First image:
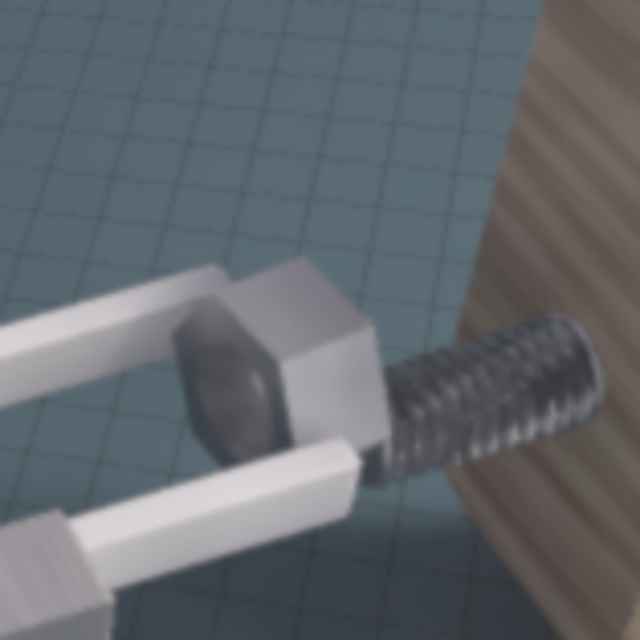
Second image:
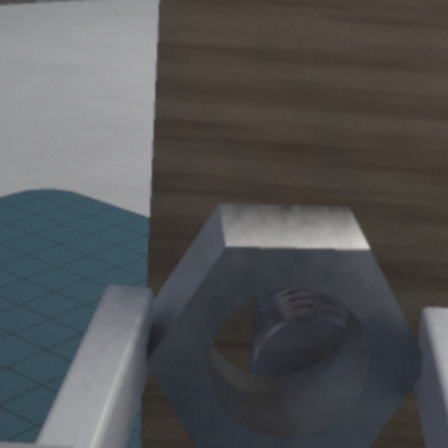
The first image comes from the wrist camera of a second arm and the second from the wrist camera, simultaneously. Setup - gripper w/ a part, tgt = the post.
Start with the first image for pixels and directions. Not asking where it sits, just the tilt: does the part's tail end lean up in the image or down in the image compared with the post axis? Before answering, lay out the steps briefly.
Leading end at (323, 363)
10 mm back along its center line: (257, 391)
If it were straight, that would be at (252, 385)
The difference has a component of 7.3 px down in the image
At about 7.74 px/mm, that's 7.3 / 7.74 = 0.9 mm
Its tail end leans asin(0.9 / 10) = 5° that way, so its leading end points up in the image
So: down

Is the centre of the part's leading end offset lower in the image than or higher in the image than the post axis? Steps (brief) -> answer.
Leading end at (323, 363), post at (355, 434)
Gap along the axis ≈ 3.5 mm
Pushed straight on, it lands at (348, 356)
Its miss has a component of 76.7 px up in the image
Scale that way ≈ 7.62 px/mm
Offset = 76.7 / 7.62 = 10.1 mm
So: higher

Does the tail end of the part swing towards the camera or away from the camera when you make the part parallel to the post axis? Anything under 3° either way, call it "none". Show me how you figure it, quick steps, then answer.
If it were straight, the part would be seen about 66° from end-on
It's seen about 60° from end-on
Its tail end leans 66 - 60 = 6° towards the camera, so its leading end points away from the camera
So: away

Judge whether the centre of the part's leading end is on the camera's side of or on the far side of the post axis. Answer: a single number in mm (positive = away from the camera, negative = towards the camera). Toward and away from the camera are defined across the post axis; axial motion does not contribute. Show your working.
The first image: leading end at (323, 363), post at (355, 434)
The second image: leading end at (276, 309), post at (313, 374)
Let g be the gap along the axis, d the offset away from the first image's camera, and s the offset downward in the first image
s ≈ -10.1 mm
In the first image it looks 1.3 mm out along the axis: 0.91 g + 0.42 d + 0.01 s = 1.3
In the second image it looks -4.2 mm across the axis (right is positive): -0.7 d + 0.72 s = -4.2
Solving: g = 3.6 mm, d = -4.4 mm
So: -4.4

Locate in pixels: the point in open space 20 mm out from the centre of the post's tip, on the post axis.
(215, 477)

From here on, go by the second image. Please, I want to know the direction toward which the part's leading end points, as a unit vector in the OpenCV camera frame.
[-0.13, -0.22, 0.97]

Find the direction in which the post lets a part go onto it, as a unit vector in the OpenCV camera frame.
[0.00, -0.22, 0.98]

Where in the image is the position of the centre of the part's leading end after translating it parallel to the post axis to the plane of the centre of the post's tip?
(277, 297)

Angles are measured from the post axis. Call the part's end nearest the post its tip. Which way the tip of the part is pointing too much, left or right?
It points too much to the left.

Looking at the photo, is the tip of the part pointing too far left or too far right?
It's pointing too far left.
